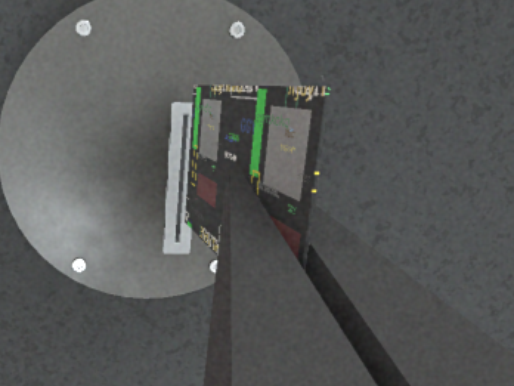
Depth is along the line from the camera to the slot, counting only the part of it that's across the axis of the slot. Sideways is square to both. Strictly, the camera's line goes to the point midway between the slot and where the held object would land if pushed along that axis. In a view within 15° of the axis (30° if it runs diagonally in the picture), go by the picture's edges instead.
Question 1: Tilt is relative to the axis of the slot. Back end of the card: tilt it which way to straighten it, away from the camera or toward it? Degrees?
Toward the camera, 2°
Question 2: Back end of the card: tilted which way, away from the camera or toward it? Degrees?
Away from the camera, 2°
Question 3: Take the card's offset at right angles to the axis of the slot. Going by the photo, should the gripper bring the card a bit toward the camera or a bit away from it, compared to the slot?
A bit away from the camera, 6.4 mm.
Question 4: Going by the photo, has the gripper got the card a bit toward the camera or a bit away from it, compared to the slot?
A bit toward the camera, 6.4 mm.
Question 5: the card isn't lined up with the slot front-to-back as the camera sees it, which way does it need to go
back, away from the camera
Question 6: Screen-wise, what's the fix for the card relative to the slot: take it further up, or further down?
Take it further down on the screen.
